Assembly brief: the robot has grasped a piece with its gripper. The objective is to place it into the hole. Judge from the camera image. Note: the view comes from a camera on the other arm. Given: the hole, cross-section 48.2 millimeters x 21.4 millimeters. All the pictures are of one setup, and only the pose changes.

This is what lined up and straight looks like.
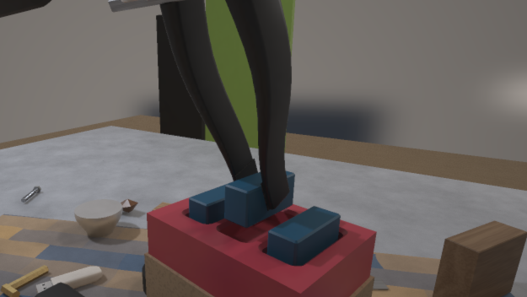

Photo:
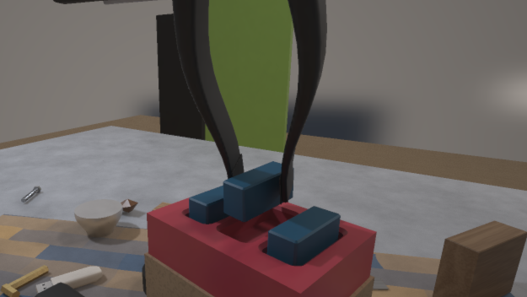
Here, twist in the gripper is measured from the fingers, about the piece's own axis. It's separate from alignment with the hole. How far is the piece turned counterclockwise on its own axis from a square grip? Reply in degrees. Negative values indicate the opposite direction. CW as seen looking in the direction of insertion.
-25
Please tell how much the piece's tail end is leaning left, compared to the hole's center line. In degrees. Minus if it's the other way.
2
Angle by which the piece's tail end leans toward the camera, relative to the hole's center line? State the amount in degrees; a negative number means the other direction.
3
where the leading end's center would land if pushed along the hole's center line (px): [259, 215]
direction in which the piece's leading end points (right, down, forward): [0.06, 0.94, 0.34]
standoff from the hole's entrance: 6.4 mm

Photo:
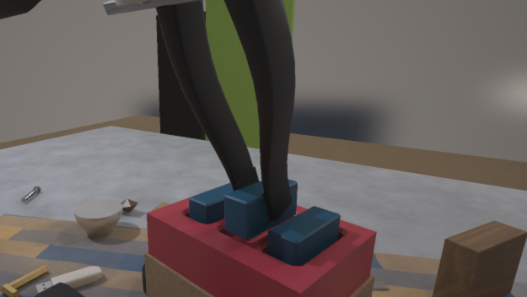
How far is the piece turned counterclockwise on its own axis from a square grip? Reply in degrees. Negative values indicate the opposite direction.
-1
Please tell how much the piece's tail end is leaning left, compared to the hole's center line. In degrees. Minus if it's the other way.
2
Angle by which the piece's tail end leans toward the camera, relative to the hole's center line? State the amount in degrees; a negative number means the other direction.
-1
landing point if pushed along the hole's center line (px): [261, 228]
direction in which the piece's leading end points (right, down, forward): [0.04, 0.96, 0.27]
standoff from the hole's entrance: 3.3 mm

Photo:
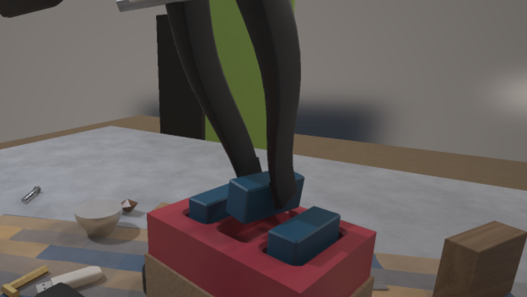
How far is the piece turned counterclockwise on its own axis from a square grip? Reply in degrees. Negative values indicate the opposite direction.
-9
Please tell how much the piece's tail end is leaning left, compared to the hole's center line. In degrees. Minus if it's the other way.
-5
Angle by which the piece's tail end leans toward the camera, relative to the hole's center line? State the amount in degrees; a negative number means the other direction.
4
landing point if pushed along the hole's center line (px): [262, 219]
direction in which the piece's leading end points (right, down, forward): [-0.06, 0.93, 0.37]
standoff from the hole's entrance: 5.9 mm

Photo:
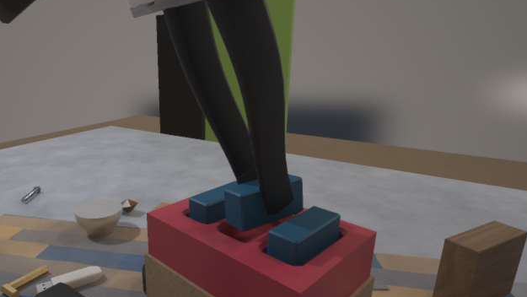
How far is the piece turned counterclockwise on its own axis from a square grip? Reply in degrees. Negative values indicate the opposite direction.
0
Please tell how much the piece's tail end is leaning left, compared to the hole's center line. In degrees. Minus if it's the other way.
6
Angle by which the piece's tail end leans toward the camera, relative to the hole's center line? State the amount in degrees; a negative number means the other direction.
-3
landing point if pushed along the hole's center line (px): [265, 223]
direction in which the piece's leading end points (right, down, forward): [0.10, 0.97, 0.22]
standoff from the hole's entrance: 3.5 mm
